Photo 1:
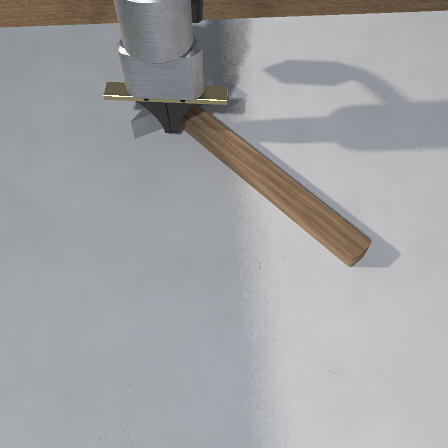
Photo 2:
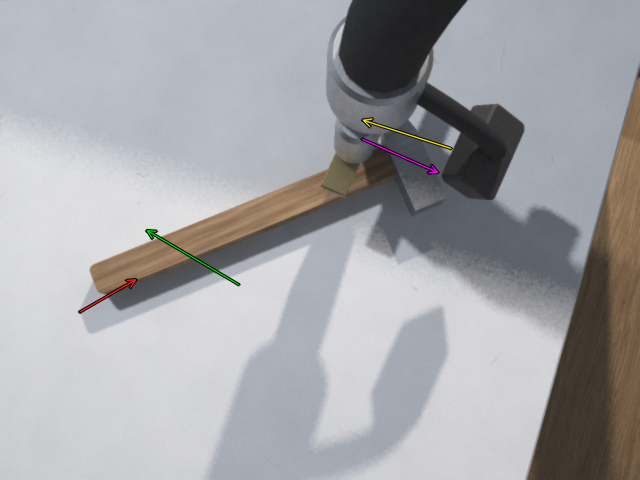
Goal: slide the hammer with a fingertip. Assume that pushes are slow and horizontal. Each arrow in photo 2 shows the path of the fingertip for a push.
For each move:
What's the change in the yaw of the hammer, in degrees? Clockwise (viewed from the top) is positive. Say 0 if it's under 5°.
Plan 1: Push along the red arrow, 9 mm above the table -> 0
